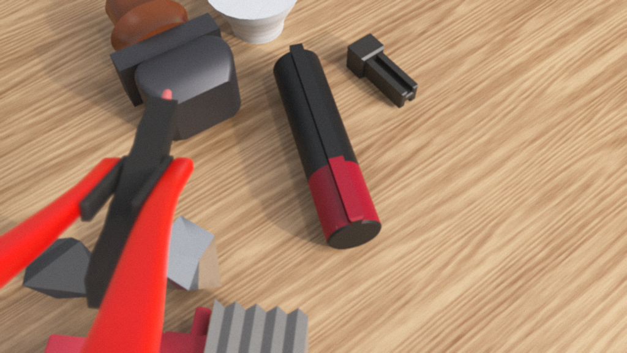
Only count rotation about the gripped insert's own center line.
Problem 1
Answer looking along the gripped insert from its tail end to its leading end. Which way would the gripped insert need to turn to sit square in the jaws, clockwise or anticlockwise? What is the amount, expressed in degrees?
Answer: anticlockwise, 10 degrees
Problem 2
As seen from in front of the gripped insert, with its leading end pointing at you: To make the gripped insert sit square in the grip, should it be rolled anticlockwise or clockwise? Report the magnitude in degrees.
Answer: clockwise, 10 degrees
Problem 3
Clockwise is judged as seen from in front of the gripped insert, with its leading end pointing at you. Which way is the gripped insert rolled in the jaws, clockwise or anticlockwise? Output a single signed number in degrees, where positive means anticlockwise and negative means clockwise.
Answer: 10
